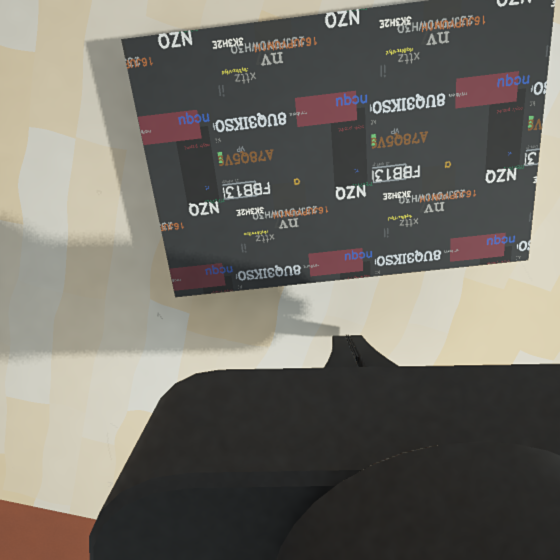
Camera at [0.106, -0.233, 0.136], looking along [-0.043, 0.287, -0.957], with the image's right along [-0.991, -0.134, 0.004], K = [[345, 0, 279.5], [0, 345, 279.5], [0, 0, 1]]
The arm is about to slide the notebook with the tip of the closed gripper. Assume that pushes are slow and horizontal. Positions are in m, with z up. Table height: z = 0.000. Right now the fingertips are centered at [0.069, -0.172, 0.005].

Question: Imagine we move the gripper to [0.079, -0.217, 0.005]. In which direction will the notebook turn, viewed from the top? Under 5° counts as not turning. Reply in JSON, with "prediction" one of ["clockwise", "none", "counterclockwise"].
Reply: {"prediction": "none"}

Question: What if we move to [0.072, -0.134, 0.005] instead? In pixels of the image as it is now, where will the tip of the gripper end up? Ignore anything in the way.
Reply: [324, 415]

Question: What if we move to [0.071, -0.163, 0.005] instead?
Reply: [337, 357]

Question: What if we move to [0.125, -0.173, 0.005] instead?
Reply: [214, 321]

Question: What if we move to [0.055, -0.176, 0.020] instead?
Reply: [393, 353]

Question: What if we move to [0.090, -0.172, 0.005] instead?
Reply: [297, 333]
